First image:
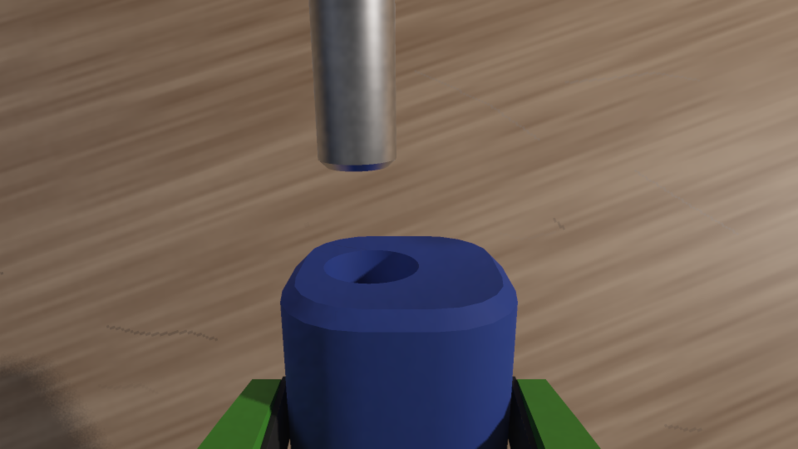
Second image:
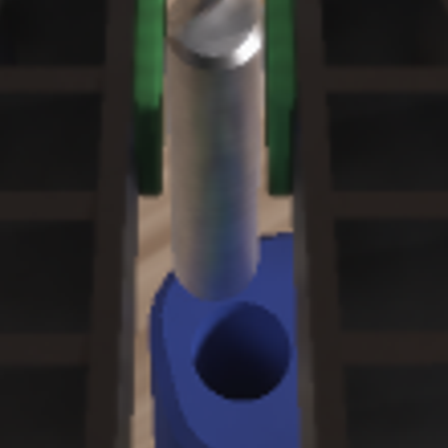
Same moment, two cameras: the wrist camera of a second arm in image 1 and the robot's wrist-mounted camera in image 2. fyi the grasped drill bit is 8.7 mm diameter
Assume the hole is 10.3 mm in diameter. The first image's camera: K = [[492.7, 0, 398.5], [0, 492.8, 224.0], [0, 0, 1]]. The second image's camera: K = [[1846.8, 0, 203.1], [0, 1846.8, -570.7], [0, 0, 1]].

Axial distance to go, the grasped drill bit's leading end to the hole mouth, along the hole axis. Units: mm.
10 mm

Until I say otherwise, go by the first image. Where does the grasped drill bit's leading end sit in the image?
[357, 165]

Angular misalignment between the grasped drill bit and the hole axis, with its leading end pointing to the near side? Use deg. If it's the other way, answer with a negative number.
-1.5

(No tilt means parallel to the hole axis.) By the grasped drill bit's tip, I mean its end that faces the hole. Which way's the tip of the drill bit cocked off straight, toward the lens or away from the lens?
Away

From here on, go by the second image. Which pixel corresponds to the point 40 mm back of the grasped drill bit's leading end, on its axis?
[214, 42]

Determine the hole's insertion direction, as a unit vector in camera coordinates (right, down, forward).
[0.00, 0.79, 0.61]

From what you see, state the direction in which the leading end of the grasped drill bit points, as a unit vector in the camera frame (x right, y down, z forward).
[0.01, 0.77, 0.63]

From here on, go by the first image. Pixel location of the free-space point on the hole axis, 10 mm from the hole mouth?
[370, 174]

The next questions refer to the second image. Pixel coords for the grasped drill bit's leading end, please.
[215, 262]

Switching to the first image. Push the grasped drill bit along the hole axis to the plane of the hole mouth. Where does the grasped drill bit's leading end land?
[359, 251]

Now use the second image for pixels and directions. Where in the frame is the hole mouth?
[241, 350]

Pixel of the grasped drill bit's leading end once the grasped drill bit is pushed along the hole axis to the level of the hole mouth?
[215, 311]

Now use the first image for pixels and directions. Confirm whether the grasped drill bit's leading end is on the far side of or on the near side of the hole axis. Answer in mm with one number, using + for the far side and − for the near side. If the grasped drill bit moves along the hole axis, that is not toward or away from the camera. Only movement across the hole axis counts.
5

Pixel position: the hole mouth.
[371, 265]
